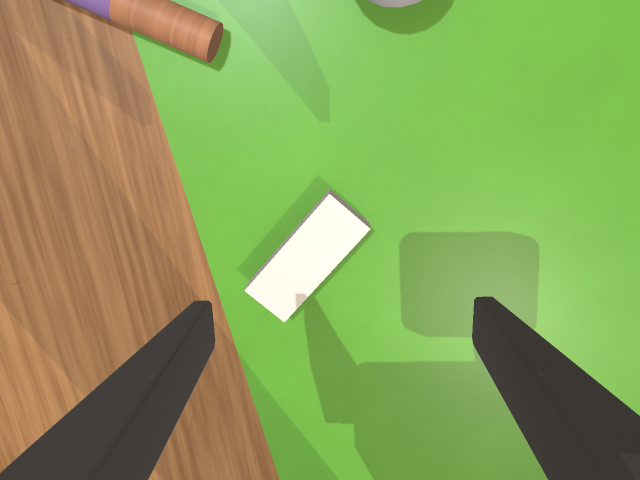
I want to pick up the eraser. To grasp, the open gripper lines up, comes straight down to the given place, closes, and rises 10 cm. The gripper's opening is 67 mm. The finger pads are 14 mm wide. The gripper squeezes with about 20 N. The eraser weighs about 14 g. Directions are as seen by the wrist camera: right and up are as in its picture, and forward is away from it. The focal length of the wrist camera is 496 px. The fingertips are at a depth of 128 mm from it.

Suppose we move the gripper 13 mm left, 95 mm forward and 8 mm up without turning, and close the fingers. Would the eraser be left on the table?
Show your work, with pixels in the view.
Open fingertips: [229, 269] and [378, 266]
Their height above the table: 7 mm
Way in: clear.
The fingers overlap it by 5 mm from their tips.
Width at the pads: 35 mm
Once gripped, the pads press on it head-on.
Weight: about 14 g
Center of mass: [306, 256], 7 mm horizontally from the middle of where it's gripped
The pads can hold that.
Answer: No.

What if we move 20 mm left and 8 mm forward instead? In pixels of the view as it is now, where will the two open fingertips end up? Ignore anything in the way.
[146, 317] and [390, 314]

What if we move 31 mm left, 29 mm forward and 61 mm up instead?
[137, 117] and [347, 110]

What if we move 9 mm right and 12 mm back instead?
[242, 330] and [529, 326]

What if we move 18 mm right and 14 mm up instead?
[281, 268] and [542, 264]

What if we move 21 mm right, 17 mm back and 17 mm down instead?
[291, 409] and [593, 408]

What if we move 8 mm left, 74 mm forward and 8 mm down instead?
[232, 310] and [396, 308]

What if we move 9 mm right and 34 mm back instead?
[223, 351] and [580, 348]

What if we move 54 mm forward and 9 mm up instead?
[244, 272] and [427, 269]
